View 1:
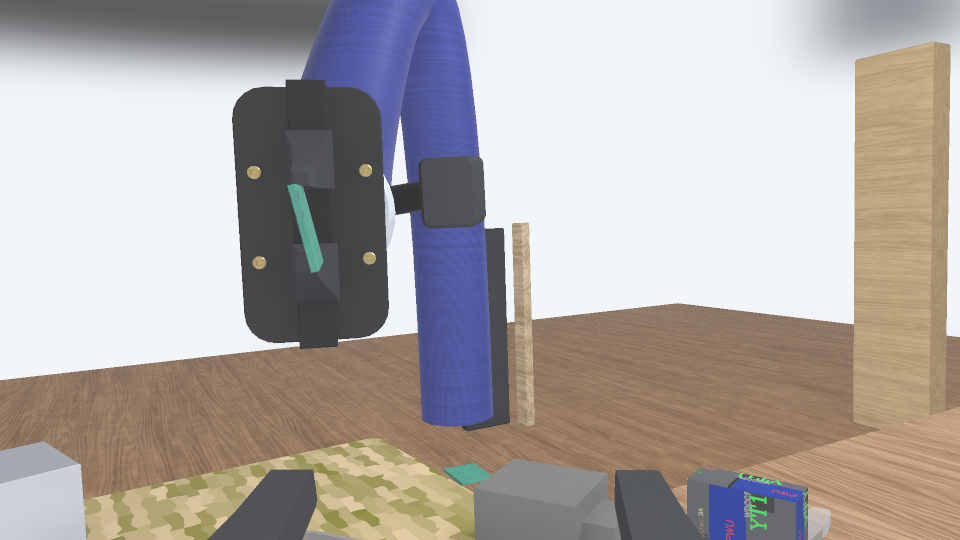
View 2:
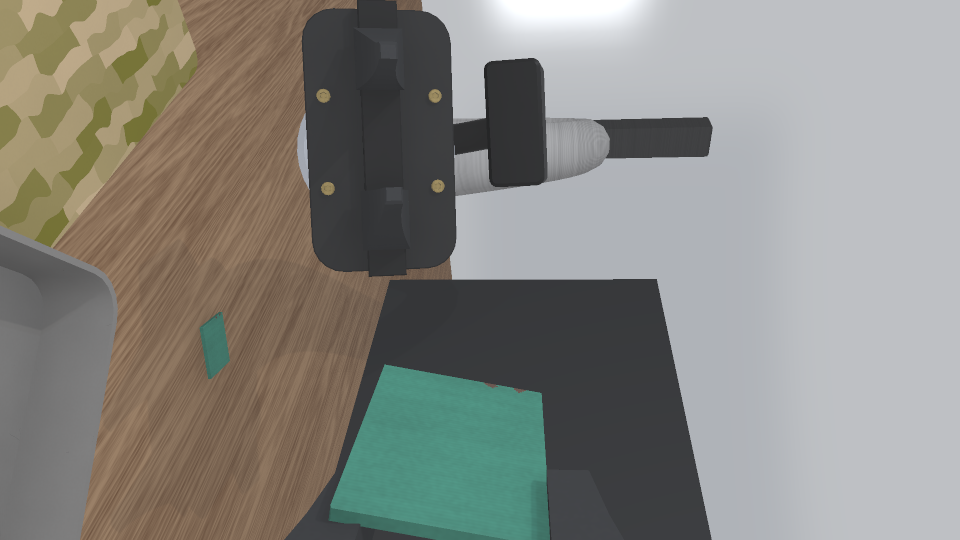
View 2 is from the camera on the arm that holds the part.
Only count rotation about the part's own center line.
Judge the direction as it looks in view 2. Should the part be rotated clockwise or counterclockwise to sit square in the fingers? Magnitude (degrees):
counterclockwise, 12°
